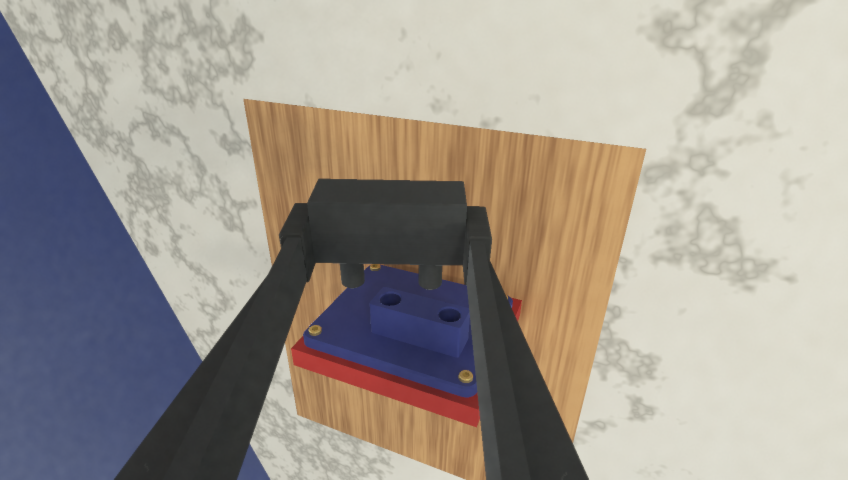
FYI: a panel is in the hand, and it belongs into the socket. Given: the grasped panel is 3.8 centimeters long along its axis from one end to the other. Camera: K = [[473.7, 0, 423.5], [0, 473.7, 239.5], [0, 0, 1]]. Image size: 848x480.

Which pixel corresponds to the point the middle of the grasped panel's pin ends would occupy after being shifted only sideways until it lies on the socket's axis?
[419, 251]
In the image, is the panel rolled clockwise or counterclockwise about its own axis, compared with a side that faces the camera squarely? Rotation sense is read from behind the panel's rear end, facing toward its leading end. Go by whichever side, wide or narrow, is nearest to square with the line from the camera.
Clockwise
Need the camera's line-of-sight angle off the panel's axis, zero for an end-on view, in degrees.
52.1 degrees
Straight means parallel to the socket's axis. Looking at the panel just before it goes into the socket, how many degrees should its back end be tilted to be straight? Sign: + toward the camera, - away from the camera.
-3.6°
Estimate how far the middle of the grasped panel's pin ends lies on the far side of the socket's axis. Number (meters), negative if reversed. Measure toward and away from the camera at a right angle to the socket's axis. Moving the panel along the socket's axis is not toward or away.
-0.0227
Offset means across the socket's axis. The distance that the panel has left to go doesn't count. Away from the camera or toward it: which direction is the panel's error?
Toward the camera.
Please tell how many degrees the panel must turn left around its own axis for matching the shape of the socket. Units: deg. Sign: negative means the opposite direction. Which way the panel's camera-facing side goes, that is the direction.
22.0
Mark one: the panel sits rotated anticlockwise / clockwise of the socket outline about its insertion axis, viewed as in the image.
anticlockwise
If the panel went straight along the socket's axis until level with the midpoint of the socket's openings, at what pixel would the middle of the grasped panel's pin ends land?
[393, 341]
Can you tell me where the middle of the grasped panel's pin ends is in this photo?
[391, 282]
